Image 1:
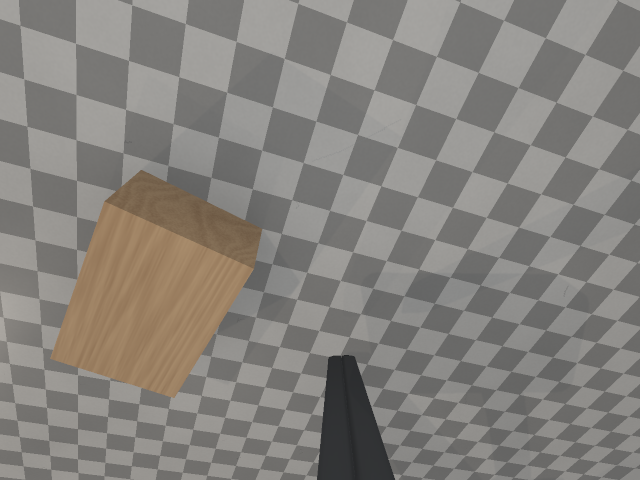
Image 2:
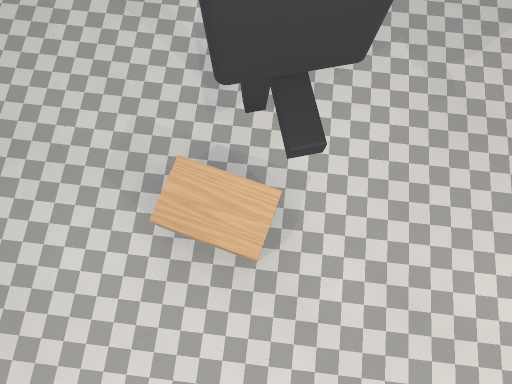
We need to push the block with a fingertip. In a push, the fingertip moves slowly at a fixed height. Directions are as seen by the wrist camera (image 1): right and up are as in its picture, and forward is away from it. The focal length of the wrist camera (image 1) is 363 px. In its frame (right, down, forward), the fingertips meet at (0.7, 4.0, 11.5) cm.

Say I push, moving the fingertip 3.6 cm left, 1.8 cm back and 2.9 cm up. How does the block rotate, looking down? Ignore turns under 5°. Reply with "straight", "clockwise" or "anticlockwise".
anticlockwise
